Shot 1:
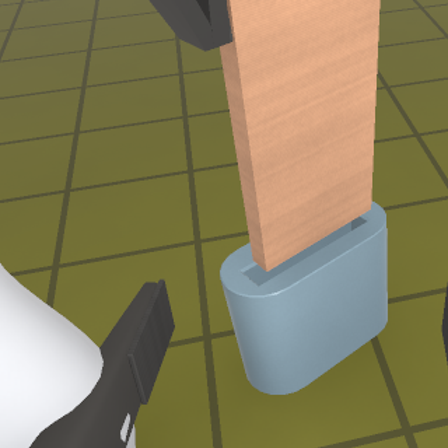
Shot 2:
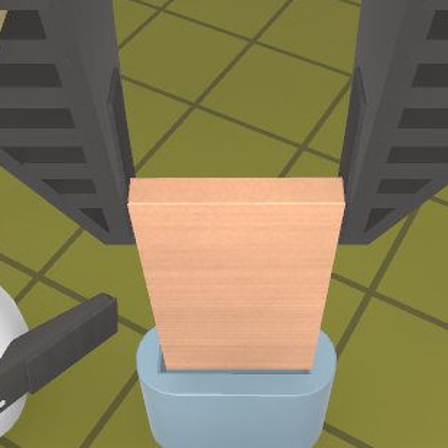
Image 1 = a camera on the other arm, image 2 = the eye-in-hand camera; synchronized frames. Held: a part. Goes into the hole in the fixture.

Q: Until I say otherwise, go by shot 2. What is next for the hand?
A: Swing the part's top 6° away from the camera, pivoting on its leading end. Shift the part 1 mm left and 2 mm away from the camera. Then guide it straight in.
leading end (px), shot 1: [314, 234]
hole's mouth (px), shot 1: [307, 243]
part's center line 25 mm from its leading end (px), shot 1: [310, 149]
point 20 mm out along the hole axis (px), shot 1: [299, 176]
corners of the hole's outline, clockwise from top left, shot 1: [242, 270], [350, 208], [367, 219], [259, 283]
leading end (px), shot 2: [239, 358]
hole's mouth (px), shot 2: [234, 358]
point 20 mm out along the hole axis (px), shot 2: [234, 315]
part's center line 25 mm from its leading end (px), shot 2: [238, 312]
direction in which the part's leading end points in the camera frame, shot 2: [0.01, 0.55, 0.83]
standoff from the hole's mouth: 4 mm
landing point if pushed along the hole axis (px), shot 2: [239, 365]
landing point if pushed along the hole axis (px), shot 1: [315, 245]

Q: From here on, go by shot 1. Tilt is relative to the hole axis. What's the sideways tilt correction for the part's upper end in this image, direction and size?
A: Left, 3°

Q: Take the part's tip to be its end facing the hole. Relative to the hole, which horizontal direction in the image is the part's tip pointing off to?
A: Left
